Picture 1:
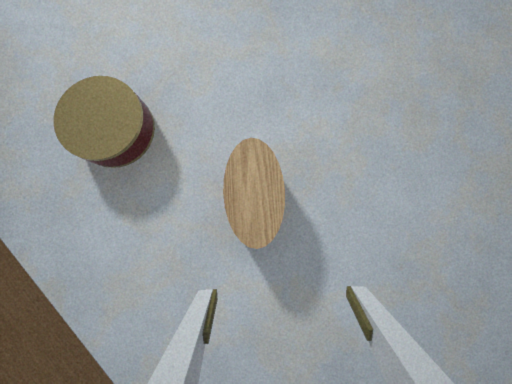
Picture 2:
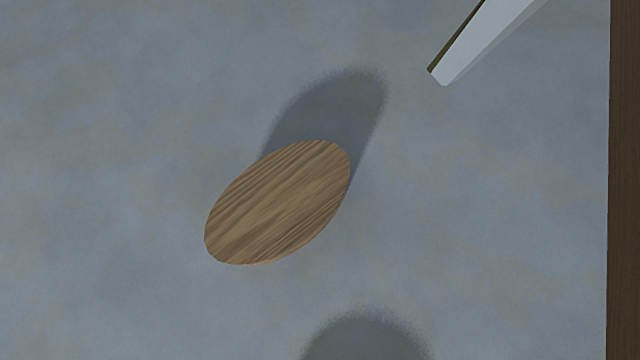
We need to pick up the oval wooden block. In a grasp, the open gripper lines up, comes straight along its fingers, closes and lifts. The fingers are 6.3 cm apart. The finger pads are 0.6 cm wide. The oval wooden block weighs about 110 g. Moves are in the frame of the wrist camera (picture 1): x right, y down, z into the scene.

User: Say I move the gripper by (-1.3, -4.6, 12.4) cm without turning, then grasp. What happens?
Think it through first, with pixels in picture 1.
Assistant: Open fingertips: (221, 196) and (288, 194)
Their height above the table: 2.7 cm
Way in: clear.
The fingers overlap it by 1.7 cm from their tips.
Width at the pads: 5.5 cm
Once gripped, the pads press on it head-on.
Weight: about 110 g
Center of mass: (254, 194)
The pads can hold that.
Answer: It's held firmly, and lifts cleanly.

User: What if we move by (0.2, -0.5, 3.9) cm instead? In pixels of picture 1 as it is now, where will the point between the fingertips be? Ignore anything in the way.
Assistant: (278, 261)
